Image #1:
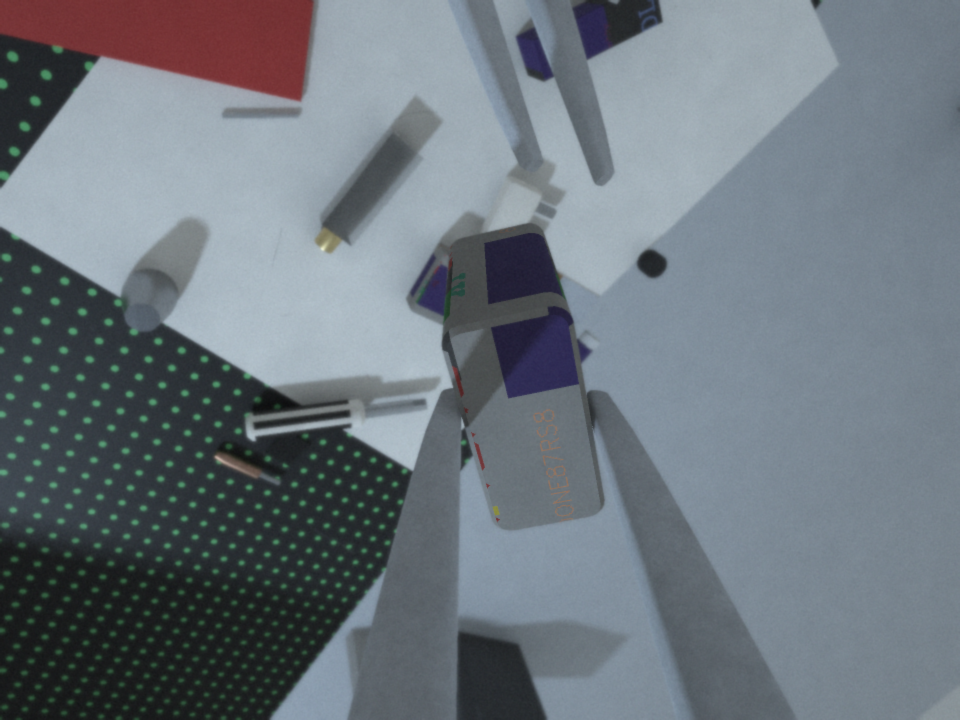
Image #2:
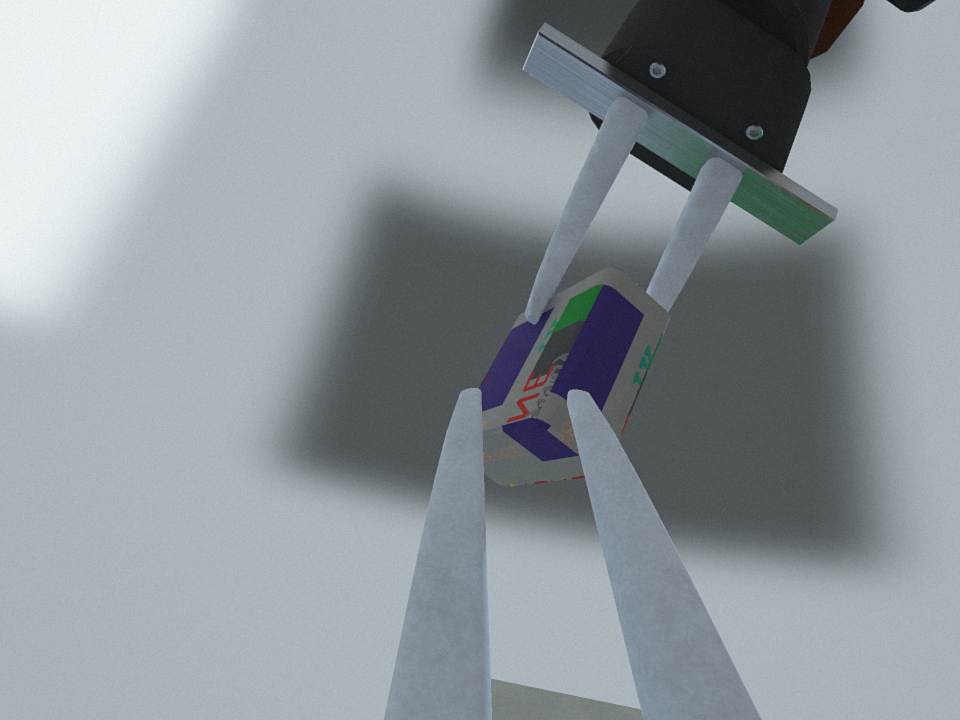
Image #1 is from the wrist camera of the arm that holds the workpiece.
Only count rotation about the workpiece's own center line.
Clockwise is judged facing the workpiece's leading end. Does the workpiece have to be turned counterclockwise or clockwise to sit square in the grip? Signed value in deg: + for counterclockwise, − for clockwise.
14
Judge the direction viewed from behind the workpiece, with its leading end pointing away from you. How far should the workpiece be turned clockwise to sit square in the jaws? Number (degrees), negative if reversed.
14
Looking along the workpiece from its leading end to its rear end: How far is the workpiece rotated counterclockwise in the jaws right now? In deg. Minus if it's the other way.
-14
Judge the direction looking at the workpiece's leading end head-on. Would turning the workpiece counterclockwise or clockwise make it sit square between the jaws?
counterclockwise
